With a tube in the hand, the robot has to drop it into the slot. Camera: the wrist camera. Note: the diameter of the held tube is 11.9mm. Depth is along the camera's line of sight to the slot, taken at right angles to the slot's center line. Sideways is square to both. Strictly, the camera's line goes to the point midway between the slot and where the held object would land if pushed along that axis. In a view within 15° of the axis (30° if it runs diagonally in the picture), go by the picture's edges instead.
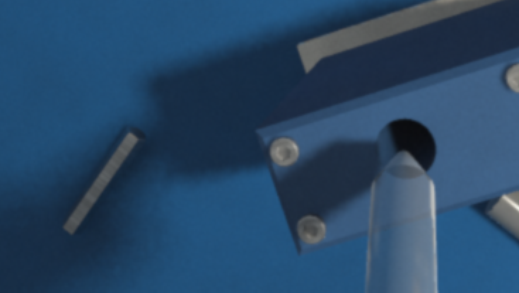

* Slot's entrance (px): [405, 148]
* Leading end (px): [403, 157]
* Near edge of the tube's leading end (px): [406, 151]
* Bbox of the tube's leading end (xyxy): [395, 150, 410, 163]
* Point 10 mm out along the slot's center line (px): [398, 165]
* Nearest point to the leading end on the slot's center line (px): [399, 162]
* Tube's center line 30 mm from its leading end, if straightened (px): [379, 216]
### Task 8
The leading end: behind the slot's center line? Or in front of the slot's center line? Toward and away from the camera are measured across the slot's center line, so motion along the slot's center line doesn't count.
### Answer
In front
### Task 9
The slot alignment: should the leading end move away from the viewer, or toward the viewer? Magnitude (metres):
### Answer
Away, 0.0013 m
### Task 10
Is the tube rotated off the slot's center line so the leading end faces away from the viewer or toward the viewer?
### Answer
Toward
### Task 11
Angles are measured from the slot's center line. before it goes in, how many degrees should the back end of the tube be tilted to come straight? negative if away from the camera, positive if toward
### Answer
+13°
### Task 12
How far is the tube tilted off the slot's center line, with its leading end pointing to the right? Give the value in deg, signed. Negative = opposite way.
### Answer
-13
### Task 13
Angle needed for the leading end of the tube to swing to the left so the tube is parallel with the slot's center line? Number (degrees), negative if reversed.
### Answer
-13
